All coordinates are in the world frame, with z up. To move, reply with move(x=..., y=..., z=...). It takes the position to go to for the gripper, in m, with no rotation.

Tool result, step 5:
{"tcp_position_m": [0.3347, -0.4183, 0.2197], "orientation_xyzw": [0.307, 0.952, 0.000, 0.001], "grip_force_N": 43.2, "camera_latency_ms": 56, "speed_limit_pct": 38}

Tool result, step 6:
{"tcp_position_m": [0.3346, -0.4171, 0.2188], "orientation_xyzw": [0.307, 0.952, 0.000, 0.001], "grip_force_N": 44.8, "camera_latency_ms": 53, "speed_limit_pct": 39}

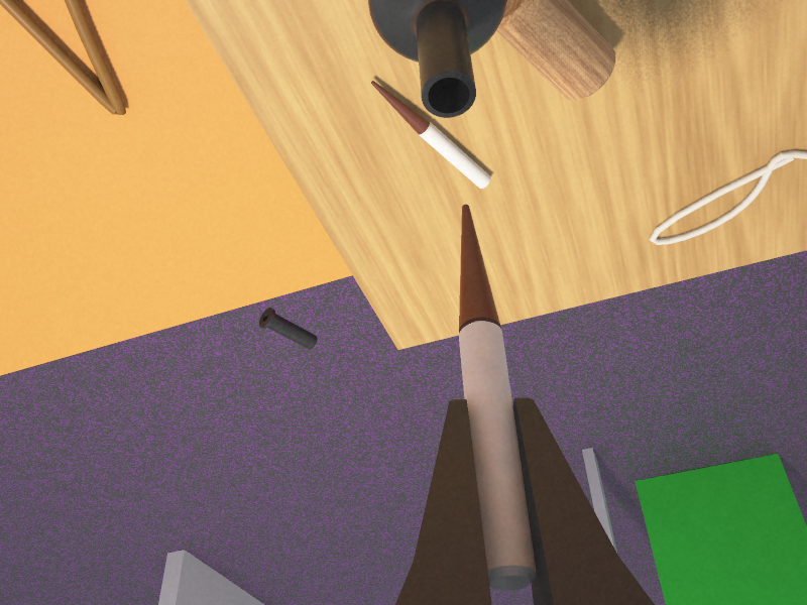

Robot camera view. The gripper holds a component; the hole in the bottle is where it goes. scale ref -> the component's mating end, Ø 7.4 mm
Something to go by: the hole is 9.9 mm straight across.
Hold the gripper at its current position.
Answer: move(x=0.3346, y=-0.4171, z=0.2188)
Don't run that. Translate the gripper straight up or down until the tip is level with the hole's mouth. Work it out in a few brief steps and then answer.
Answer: Now at [0.3346, -0.4171, 0.2188]
Move by [0.0000, 0.0000, -0.0400]
x: 0.3346 + 0.0000 = 0.3346
y: -0.4171 + 0.0000 = -0.4171
z: 0.2188 - 0.0400 = 0.1788
Answer: move(x=0.3346, y=-0.4171, z=0.1788)
